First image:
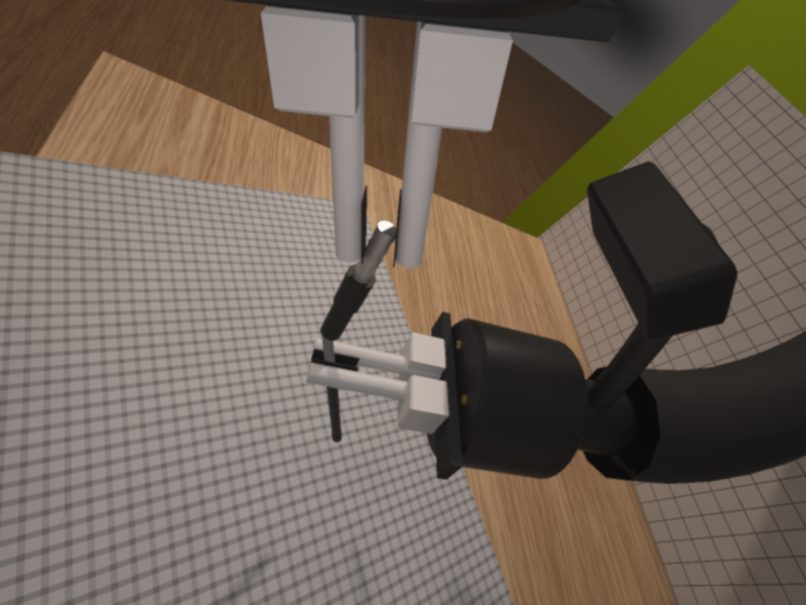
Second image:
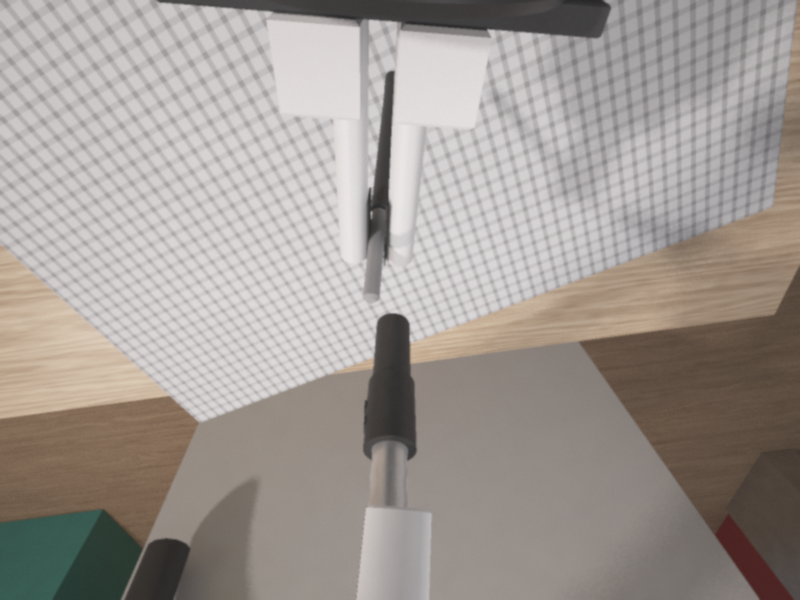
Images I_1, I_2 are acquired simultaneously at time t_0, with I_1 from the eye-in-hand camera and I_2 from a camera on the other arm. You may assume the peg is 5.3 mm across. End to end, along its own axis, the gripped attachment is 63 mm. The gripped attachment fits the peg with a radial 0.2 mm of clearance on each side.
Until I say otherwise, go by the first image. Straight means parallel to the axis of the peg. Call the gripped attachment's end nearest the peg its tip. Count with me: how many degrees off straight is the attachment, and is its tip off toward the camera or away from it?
6 degrees, away from the camera.

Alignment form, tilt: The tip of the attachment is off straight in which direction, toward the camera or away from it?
The tip is off straight by 6° away from the camera.

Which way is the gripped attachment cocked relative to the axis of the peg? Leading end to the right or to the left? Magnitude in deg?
Left, 20 degrees

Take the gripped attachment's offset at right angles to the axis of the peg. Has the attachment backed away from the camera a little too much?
No

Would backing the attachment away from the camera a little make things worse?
No

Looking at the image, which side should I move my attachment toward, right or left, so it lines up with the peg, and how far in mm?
Left, 1.7 mm

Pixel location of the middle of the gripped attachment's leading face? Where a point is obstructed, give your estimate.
(330, 331)

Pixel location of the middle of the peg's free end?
(326, 331)

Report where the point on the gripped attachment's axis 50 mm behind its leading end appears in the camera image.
(373, 255)

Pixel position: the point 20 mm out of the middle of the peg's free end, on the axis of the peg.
(324, 302)

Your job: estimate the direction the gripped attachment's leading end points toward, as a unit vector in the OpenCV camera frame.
[-0.43, 0.59, 0.68]

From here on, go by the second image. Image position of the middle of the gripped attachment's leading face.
(393, 324)

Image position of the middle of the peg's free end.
(370, 300)

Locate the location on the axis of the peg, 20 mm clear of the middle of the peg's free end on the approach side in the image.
(364, 362)

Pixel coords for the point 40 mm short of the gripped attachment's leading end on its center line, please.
(389, 456)

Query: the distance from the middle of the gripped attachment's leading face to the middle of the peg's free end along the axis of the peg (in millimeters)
9.2 mm

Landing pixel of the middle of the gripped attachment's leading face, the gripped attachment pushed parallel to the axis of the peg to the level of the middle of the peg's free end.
(394, 297)

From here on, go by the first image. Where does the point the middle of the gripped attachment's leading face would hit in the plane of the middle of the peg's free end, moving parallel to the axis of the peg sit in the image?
(331, 344)

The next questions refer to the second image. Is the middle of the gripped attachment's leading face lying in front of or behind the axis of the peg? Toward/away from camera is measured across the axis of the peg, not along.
In front
